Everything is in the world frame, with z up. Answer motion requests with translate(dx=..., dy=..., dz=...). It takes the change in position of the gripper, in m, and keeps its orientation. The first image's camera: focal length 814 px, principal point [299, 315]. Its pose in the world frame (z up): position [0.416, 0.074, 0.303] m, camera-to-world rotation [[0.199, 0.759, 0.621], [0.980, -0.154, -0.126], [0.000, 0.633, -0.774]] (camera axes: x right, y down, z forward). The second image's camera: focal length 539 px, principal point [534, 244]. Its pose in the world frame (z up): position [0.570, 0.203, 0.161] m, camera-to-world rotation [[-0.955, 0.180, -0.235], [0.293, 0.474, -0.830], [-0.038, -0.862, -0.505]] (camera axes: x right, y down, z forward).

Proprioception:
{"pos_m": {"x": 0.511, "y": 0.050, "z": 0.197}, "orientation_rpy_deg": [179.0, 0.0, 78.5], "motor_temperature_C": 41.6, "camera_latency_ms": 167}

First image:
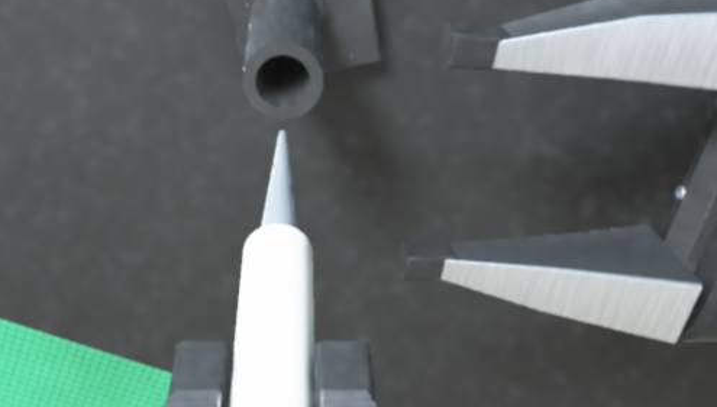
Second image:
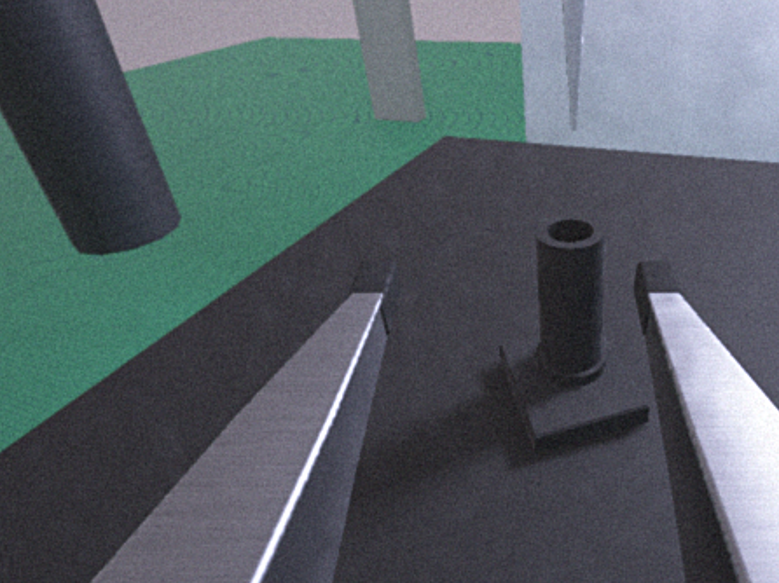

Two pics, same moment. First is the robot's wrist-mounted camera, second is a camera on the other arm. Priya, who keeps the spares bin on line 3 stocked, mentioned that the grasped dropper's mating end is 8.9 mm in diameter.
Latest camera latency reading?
167 ms
